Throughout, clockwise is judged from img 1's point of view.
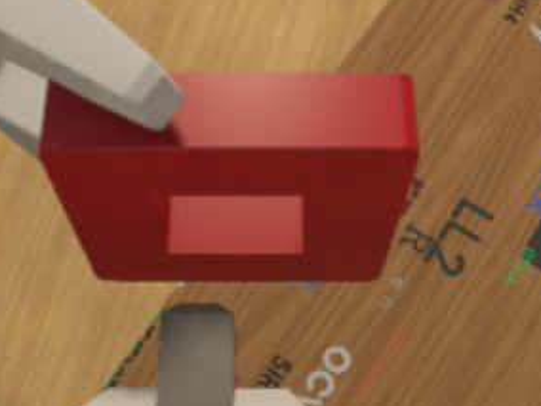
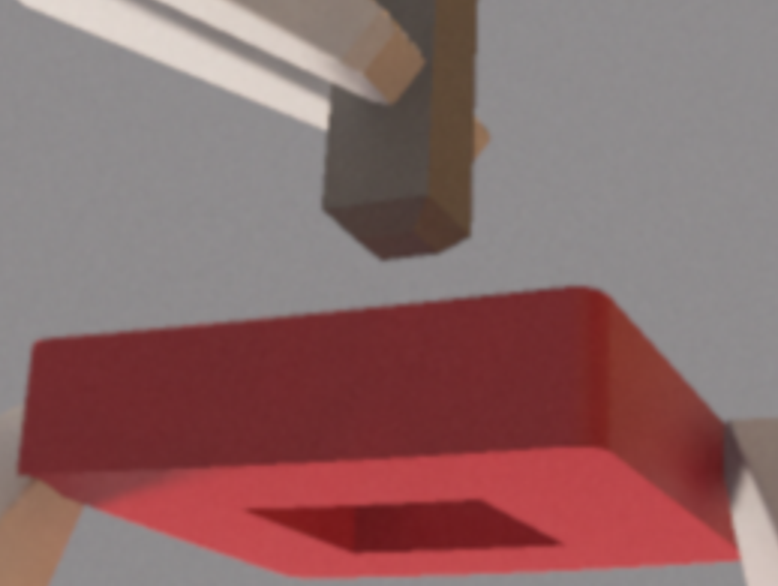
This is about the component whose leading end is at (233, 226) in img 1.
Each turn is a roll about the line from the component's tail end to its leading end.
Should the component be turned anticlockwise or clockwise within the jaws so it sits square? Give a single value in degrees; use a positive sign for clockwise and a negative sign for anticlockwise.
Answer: -20
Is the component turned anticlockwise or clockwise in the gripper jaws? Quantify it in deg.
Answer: 20° clockwise
